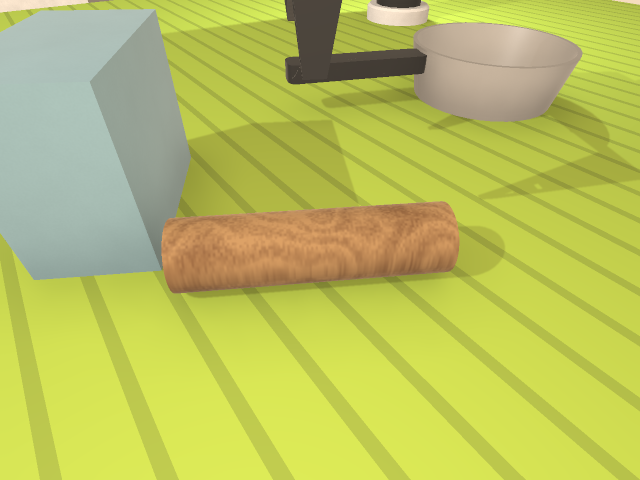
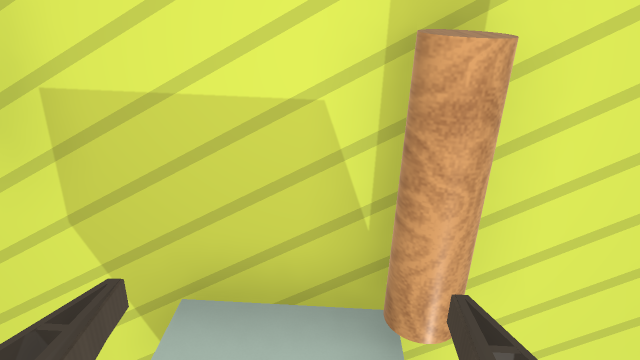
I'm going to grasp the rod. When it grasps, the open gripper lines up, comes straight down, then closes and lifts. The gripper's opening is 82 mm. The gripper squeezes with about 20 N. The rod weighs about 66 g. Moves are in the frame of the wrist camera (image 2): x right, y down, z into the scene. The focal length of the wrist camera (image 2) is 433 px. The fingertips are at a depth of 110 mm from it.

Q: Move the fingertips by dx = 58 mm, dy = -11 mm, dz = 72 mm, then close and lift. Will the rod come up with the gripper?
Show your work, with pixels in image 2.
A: Open fingertips: (340, 222) and (536, 230)
Their height above the table: 16 mm
Way in: clear.
The fingers overlap it by 18 mm from their tips.
Width at the pads: 33 mm
Once gripped, the pads press on it head-on.
Weight: about 66 g
Center of mass: (440, 195), 15 mm horizontally from the middle of where it's gripped
The pads can hold that.
Answer: Yes.
